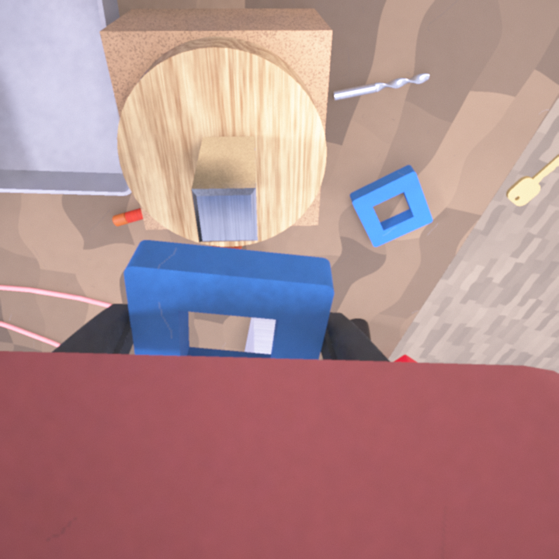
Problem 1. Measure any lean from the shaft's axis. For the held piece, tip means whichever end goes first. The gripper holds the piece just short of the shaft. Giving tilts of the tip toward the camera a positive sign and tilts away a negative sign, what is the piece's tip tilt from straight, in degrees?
-2.9°
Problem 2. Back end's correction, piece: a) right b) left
a
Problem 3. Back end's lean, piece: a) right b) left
b
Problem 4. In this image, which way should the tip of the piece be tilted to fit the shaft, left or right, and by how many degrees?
Left, 4.7 degrees
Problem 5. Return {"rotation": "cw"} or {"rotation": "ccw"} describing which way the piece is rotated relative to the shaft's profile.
{"rotation": "cw"}
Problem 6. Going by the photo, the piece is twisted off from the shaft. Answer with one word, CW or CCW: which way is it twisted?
CW
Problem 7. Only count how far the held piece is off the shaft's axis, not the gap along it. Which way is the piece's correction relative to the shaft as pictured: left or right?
Left
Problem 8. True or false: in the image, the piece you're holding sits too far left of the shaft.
False
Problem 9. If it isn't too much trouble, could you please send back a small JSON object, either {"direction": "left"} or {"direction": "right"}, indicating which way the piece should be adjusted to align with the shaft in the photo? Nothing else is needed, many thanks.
{"direction": "left"}
